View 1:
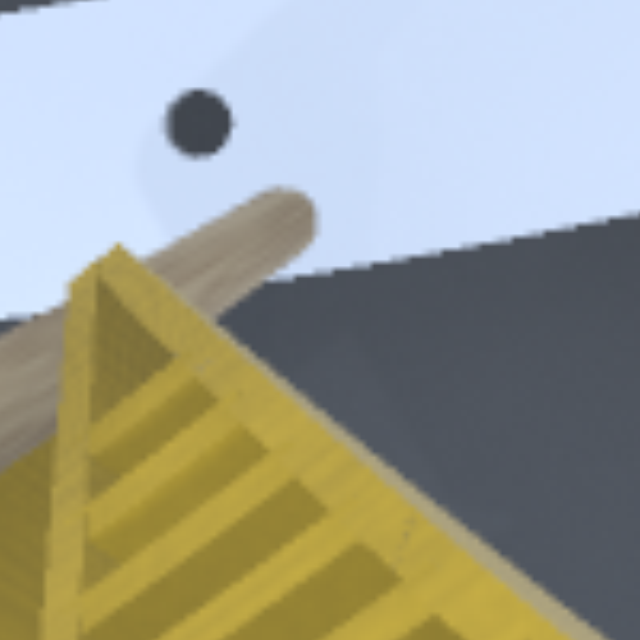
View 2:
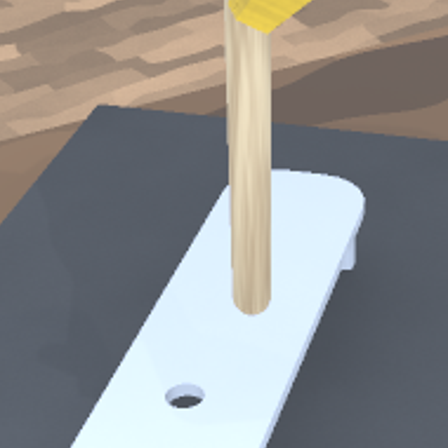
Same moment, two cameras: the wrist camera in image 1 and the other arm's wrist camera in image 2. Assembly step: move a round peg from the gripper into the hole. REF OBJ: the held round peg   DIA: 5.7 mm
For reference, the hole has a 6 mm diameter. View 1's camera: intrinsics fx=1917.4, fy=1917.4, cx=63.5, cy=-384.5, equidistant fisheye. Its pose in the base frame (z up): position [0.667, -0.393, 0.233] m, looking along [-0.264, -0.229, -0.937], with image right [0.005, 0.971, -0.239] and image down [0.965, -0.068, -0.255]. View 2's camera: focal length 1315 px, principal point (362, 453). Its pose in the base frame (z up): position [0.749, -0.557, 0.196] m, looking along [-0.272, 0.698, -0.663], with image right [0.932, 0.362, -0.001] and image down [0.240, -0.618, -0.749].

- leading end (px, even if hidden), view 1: (289, 217)
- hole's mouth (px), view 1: (197, 123)
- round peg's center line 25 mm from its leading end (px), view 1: (205, 272)
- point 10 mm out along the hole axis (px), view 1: (176, 124)
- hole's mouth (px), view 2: (184, 395)
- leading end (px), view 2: (251, 309)
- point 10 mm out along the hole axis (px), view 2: (178, 343)
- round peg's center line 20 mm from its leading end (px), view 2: (250, 203)
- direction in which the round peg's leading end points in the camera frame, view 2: [-0.05, 0.66, 0.75]
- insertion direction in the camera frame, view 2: [0.00, 0.75, 0.66]
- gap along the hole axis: 11.9 mm
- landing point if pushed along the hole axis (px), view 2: (256, 372)
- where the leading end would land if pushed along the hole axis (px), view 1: (306, 210)
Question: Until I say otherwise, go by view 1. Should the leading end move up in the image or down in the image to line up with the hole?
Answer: up
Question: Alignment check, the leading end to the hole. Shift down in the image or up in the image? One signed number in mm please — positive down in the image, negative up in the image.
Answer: -7.6
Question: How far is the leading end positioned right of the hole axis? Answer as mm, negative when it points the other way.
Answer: 9.3
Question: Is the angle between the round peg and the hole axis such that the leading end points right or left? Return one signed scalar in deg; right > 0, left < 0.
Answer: 6
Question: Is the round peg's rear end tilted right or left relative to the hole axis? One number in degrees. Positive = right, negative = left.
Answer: -6
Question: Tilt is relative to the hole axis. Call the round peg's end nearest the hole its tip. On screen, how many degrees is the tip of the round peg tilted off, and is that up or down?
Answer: 6°, up
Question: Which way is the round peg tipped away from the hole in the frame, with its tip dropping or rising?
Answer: rising
